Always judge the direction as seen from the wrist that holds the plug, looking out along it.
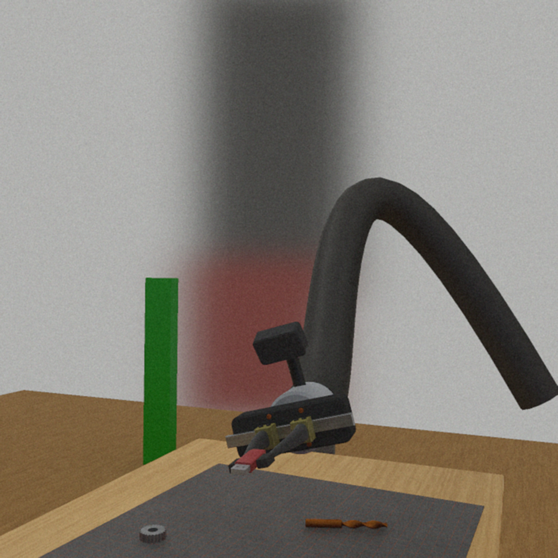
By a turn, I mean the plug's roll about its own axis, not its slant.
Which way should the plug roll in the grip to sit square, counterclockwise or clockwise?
clockwise
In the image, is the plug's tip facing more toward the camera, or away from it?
toward
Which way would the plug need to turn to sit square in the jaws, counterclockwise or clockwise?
clockwise
